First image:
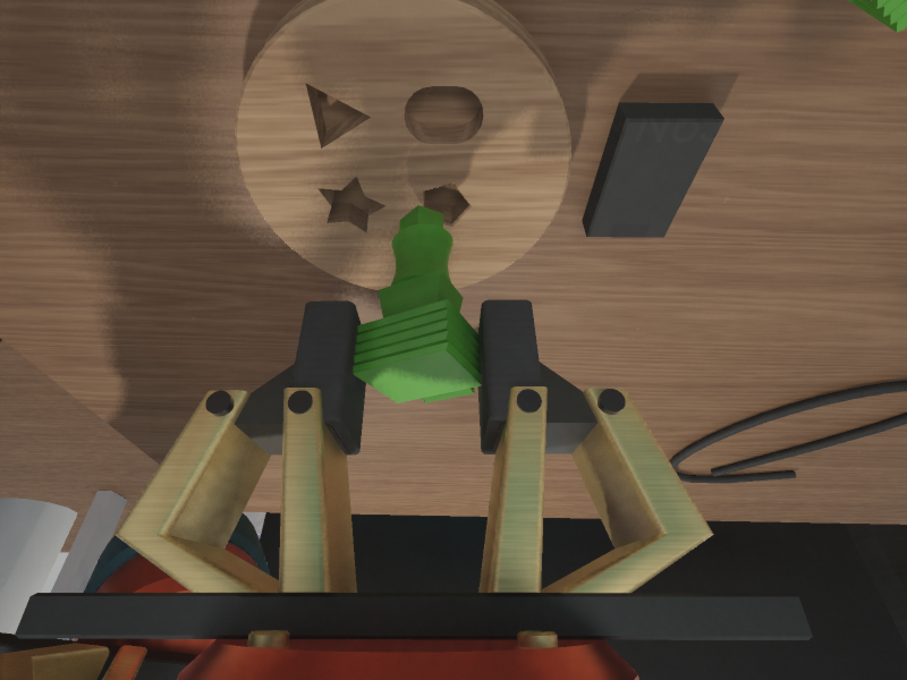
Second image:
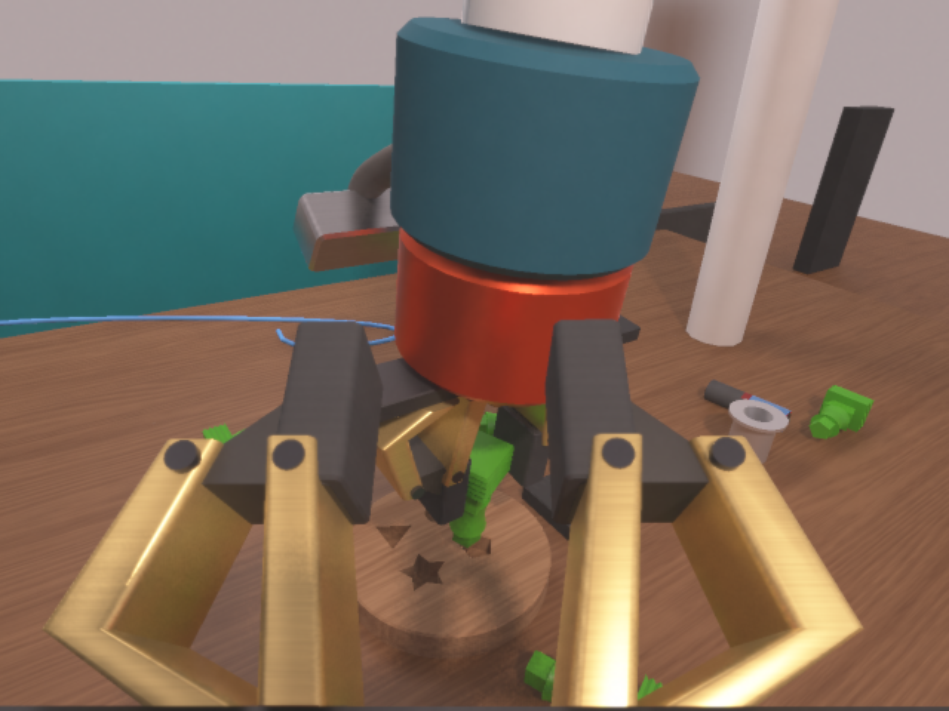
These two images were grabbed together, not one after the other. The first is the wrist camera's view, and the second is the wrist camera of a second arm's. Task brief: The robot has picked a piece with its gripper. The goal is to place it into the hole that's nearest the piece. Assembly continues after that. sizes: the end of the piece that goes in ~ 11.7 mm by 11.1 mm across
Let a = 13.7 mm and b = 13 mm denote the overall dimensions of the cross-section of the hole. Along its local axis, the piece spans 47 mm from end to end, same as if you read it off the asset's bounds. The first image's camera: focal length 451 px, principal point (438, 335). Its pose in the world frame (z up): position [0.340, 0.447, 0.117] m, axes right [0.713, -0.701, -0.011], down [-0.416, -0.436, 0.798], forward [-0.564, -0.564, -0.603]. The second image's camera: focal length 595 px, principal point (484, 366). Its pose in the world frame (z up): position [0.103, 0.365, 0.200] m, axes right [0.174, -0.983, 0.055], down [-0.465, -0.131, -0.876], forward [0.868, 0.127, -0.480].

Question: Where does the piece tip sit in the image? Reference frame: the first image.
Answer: (422, 221)
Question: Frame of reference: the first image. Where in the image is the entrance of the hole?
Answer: (444, 205)
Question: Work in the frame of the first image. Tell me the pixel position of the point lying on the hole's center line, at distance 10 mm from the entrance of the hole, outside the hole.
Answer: (444, 229)
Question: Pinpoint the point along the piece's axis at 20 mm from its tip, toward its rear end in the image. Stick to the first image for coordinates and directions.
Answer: (421, 280)
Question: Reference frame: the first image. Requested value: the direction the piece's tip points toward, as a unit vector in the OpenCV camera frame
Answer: [0.00, -0.86, 0.51]
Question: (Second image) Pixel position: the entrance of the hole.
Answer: (476, 545)
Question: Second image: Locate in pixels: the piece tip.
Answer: (465, 536)
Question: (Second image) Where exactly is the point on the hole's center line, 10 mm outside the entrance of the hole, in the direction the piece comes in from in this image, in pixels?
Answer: (478, 527)
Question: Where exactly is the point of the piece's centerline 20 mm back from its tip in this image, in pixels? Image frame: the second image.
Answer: (471, 502)
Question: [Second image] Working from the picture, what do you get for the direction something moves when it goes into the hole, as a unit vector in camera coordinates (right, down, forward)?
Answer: [-0.05, 0.88, 0.48]
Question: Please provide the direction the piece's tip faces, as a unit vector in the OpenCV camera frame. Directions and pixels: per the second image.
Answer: [-0.13, 0.83, 0.55]
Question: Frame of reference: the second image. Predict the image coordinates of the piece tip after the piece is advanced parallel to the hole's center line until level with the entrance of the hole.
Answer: (465, 549)
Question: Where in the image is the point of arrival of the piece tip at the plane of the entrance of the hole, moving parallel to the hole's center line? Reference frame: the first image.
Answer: (423, 204)
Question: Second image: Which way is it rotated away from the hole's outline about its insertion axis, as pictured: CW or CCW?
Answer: CCW
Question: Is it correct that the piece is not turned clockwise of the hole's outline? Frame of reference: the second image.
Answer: Yes
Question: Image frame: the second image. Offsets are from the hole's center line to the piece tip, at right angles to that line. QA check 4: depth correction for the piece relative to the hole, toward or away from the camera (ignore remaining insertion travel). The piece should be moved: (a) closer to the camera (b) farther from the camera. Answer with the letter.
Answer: b
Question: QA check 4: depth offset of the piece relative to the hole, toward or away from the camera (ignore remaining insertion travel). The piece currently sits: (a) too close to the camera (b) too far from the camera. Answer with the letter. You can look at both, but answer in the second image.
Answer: a
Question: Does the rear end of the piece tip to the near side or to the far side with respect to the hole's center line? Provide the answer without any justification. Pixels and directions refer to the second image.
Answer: near side
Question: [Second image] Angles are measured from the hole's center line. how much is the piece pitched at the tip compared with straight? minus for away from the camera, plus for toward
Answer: -5°
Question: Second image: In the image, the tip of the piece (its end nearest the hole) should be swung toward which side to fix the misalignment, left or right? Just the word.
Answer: right
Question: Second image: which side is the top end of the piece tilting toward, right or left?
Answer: right
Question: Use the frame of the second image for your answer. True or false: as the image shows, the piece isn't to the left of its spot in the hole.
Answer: False
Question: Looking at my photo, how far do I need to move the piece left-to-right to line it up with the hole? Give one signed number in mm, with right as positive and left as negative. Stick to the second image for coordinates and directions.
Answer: +4.9 mm
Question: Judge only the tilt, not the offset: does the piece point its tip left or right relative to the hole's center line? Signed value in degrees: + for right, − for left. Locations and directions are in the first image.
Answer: -1
